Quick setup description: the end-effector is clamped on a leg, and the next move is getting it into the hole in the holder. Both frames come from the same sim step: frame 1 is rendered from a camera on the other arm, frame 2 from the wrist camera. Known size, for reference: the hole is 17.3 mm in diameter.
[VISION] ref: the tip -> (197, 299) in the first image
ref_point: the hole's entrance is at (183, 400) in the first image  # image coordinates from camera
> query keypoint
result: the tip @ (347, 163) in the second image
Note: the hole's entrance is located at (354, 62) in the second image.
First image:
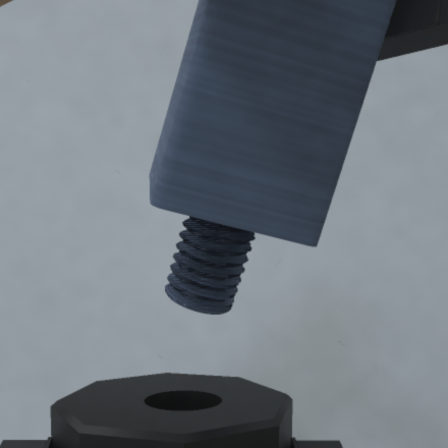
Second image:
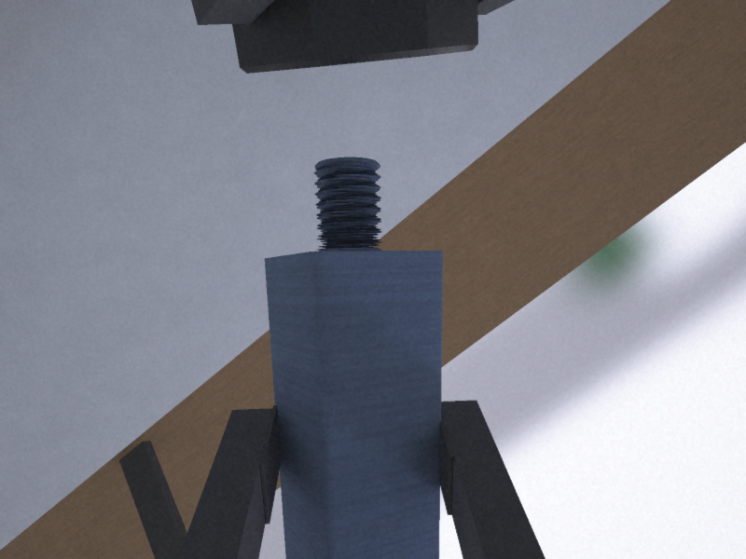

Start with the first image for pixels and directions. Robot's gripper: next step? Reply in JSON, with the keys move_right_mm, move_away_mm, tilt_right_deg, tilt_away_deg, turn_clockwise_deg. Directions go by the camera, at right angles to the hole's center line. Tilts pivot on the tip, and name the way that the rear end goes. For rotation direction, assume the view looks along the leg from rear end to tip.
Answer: {"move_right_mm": -3.4, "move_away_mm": -2.2, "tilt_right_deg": -16, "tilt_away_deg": 16, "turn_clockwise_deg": 0}
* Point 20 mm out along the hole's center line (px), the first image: (182, 310)
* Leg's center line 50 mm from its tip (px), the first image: (268, 65)
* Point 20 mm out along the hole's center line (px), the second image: (363, 153)
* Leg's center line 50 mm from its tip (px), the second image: (353, 374)
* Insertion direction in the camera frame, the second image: [-0.09, -0.92, -0.38]
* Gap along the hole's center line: 22.1 mm
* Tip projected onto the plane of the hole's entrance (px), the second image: (336, 64)
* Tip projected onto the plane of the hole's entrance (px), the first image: (198, 397)

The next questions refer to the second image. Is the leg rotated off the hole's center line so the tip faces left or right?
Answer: Right

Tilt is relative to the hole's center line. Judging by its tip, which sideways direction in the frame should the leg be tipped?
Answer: Left

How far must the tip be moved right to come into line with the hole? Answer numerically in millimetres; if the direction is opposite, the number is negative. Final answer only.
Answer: 4.1

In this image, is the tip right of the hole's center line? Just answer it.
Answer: No

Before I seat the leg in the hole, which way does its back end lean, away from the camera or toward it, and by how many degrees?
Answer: Toward the camera, by 22 degrees.
